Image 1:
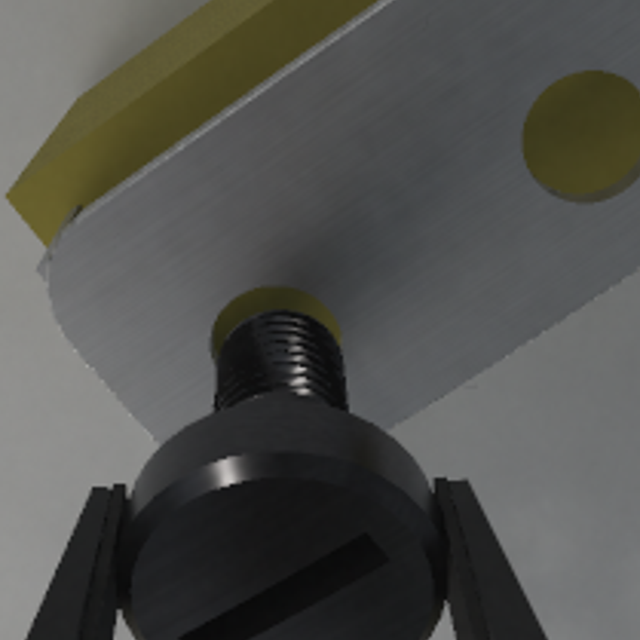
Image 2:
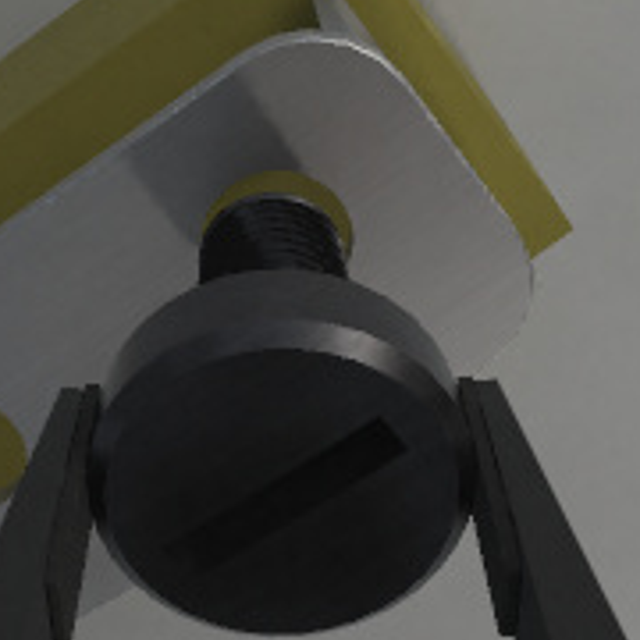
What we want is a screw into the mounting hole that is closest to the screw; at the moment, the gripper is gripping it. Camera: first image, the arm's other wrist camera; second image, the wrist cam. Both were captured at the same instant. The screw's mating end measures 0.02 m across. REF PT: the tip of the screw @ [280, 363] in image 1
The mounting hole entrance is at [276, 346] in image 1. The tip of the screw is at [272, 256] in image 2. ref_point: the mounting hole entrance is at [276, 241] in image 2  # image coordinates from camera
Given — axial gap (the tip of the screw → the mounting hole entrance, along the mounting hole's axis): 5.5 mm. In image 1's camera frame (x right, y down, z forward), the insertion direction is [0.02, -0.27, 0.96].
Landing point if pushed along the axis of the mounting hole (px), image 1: [281, 347]
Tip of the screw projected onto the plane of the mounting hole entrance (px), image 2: [270, 240]

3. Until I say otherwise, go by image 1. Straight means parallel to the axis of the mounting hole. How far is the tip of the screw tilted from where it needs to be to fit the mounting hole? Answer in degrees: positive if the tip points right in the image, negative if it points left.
-2°

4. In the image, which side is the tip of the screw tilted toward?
Left
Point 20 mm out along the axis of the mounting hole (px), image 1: [272, 407]
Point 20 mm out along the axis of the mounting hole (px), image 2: [284, 305]
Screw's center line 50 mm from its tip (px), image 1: [281, 555]
